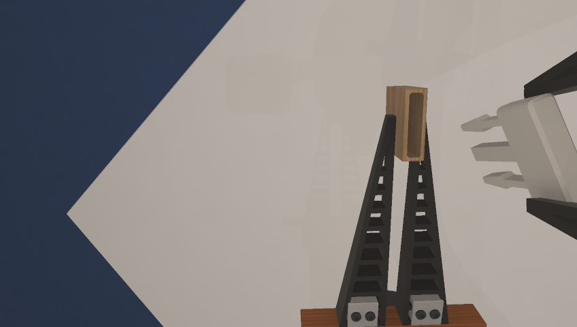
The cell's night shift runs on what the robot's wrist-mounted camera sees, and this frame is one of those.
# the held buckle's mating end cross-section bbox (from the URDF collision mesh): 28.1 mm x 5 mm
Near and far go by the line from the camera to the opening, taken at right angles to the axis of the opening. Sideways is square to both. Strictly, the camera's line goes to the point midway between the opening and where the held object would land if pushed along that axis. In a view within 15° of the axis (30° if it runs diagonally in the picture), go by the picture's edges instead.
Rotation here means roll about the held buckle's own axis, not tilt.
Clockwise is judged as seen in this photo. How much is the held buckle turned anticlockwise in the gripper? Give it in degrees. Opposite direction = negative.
21
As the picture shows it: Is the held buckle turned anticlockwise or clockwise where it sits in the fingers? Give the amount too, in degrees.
anticlockwise, 21°
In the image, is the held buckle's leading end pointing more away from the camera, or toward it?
away
